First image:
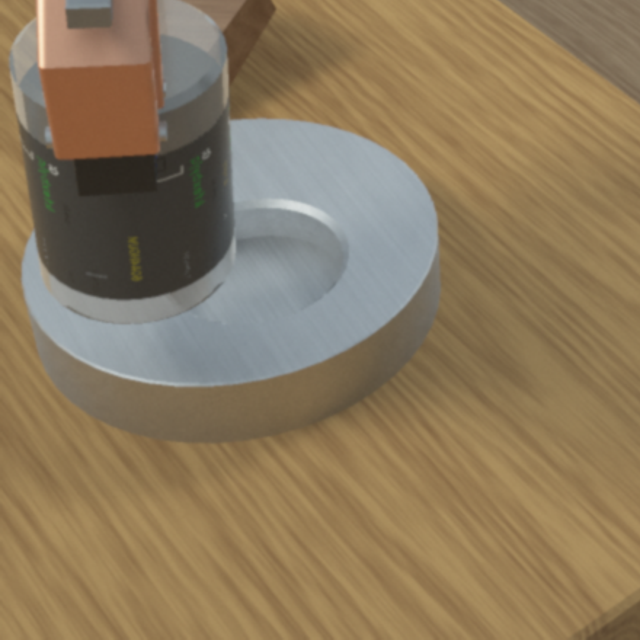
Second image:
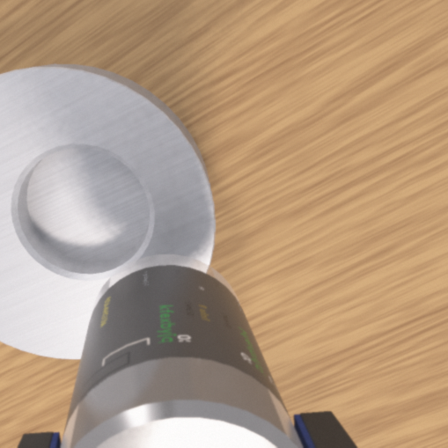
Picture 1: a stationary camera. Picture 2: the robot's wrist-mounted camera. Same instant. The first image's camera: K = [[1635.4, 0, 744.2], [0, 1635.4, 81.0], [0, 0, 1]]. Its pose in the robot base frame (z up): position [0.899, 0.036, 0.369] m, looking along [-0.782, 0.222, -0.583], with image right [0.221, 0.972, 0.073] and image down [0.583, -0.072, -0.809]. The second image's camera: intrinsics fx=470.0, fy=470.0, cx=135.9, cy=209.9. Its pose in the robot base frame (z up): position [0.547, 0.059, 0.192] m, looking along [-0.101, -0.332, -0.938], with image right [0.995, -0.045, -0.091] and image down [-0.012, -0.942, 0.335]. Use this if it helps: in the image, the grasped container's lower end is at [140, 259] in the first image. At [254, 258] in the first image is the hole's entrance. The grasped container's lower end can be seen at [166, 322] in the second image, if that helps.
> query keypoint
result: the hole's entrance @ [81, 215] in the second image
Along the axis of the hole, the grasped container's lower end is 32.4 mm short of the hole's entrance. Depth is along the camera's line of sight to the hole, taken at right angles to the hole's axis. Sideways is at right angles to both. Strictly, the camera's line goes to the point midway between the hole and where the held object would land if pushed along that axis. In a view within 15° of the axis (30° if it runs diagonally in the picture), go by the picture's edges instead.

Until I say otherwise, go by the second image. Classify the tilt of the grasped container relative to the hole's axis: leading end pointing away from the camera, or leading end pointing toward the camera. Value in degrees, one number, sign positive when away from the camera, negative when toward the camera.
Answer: 5
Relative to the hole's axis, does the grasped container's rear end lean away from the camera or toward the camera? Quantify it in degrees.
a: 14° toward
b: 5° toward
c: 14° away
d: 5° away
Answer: b
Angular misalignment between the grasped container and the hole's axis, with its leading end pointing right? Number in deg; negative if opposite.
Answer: -3
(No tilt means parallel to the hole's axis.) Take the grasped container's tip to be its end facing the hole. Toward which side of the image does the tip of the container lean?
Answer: Left
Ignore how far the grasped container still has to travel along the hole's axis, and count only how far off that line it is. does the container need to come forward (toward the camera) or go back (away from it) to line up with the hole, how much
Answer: forward, 15.7 mm
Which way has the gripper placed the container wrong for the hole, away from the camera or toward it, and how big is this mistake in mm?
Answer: Away from the camera, 15.7 mm.
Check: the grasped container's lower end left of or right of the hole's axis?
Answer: Right
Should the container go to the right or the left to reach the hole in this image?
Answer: The left
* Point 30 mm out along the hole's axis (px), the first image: [243, 182]
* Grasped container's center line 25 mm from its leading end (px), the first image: [133, 194]
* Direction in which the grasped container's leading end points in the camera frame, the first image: [-0.16, 0.76, 0.62]
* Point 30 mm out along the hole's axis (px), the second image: [63, 247]
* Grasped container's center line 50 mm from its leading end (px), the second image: [175, 428]
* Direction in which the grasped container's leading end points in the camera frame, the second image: [0.01, -0.26, 0.97]
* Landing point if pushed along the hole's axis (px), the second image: [168, 277]
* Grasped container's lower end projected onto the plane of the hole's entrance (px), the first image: [156, 344]
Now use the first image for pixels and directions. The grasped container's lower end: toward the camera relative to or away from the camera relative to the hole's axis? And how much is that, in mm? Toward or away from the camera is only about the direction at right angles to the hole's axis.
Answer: Toward, 29.0 mm
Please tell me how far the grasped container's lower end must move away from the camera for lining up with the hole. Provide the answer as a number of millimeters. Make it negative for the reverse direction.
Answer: 29.0
